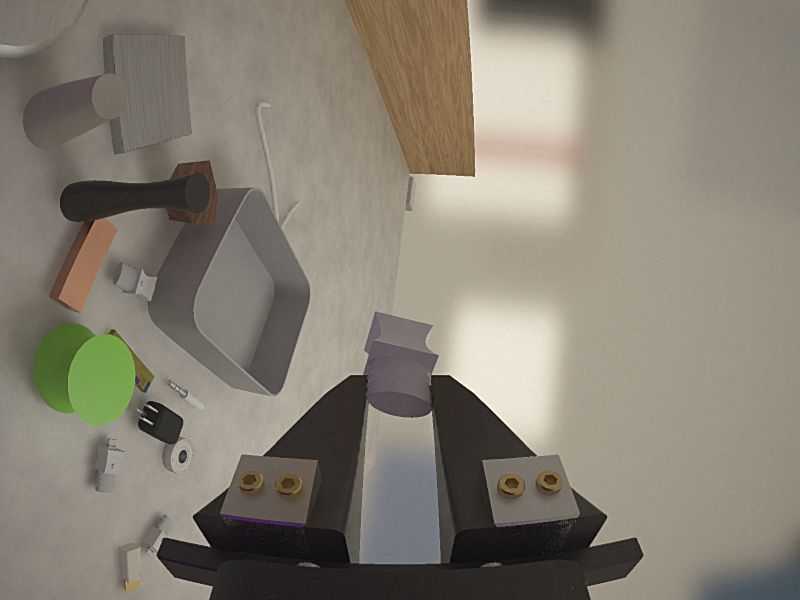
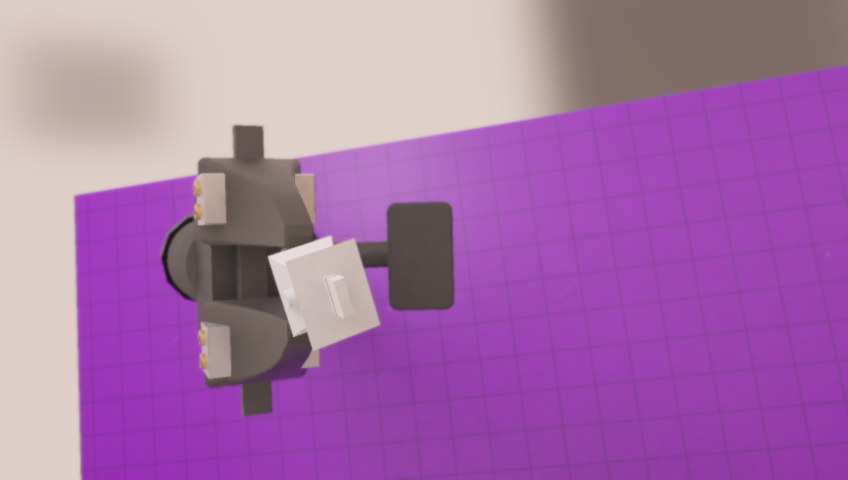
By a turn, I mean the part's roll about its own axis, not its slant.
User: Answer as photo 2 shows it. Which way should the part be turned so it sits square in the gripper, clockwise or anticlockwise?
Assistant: clockwise

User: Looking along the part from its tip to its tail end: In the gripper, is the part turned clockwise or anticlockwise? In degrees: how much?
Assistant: 16 deg anticlockwise
